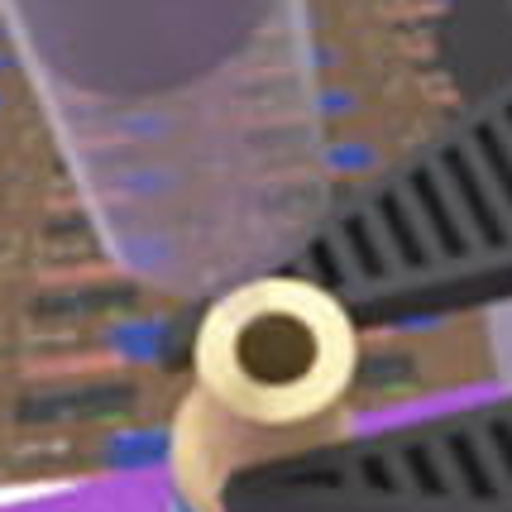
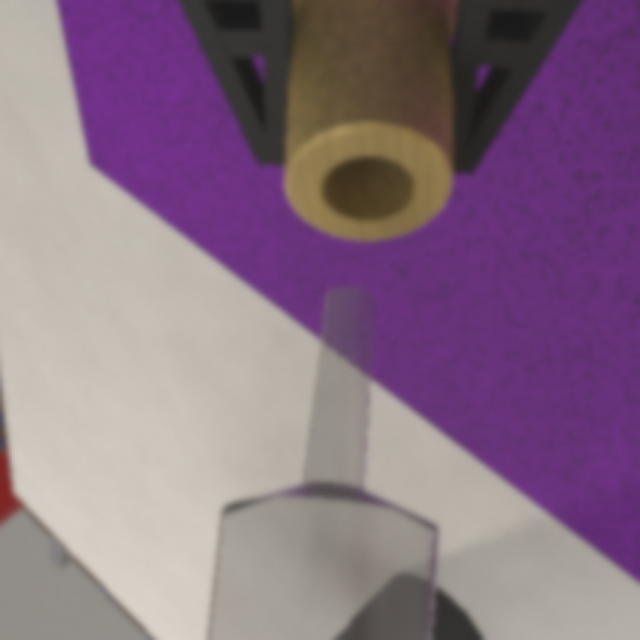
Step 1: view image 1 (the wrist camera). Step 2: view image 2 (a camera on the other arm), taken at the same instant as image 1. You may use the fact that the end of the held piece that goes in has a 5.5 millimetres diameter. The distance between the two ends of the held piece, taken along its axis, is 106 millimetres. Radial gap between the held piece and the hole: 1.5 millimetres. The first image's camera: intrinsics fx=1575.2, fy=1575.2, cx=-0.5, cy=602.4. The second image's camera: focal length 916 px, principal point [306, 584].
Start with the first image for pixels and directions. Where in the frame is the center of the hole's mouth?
[276, 348]
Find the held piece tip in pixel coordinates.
[245, 306]
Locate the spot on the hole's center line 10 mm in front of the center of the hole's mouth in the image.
[283, 299]
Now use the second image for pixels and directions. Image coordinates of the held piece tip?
[351, 297]
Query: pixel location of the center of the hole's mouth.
[368, 190]
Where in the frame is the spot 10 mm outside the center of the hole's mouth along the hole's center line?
[366, 287]
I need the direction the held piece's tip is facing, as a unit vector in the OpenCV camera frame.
[0.10, -0.99, 0.12]
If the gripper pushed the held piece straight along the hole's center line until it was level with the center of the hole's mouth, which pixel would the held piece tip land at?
[353, 213]
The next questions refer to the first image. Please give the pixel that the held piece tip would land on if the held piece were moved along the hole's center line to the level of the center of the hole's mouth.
[241, 349]
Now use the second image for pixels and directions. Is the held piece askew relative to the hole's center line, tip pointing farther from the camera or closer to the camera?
Closer
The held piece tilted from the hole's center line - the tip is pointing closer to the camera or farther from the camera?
Closer
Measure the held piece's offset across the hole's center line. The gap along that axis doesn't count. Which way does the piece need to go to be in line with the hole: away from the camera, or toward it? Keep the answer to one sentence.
It needs to go toward the camera.
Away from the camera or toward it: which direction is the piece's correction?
Toward the camera.
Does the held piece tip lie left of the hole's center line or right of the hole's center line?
Left
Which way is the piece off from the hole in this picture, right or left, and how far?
Left, 1 mm
